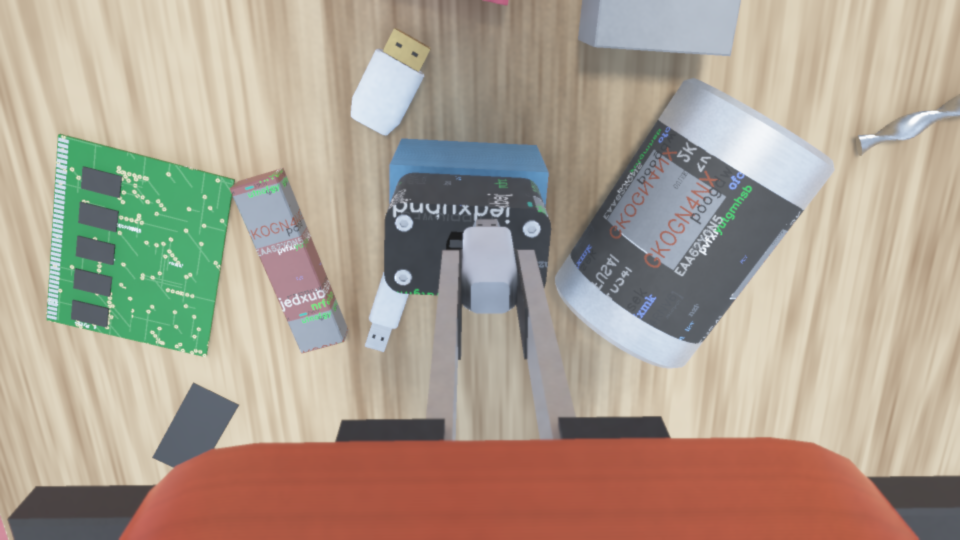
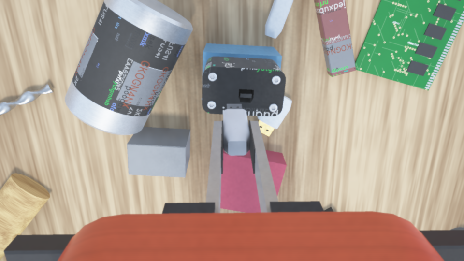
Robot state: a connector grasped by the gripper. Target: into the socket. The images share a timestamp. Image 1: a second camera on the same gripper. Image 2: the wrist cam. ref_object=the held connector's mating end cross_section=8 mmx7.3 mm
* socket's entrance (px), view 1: (461, 245)
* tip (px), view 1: (486, 232)
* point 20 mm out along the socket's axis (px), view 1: (460, 271)
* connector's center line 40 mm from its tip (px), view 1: (489, 286)
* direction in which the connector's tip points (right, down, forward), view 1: [0.00, -0.33, 0.94]
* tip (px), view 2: (234, 110)
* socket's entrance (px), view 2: (246, 96)
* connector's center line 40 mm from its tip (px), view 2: (236, 141)
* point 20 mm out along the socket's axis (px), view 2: (248, 107)
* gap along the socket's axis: 7 mm
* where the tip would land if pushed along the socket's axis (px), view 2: (233, 106)
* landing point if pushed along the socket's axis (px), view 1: (485, 224)

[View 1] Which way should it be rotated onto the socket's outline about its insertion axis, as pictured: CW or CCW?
CW

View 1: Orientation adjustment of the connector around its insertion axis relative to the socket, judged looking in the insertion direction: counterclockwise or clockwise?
clockwise

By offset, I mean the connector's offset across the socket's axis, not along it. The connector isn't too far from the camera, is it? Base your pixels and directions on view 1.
No, it isn't.

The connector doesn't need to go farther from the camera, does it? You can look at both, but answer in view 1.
Yes, it does.

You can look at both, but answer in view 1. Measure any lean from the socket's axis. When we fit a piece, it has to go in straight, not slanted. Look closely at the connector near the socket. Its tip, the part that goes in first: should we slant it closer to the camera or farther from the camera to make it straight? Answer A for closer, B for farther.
A

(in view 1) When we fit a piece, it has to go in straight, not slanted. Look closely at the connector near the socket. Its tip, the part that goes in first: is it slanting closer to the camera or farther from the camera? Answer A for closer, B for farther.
B

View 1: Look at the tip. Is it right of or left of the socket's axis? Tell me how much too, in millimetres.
right, 7 mm
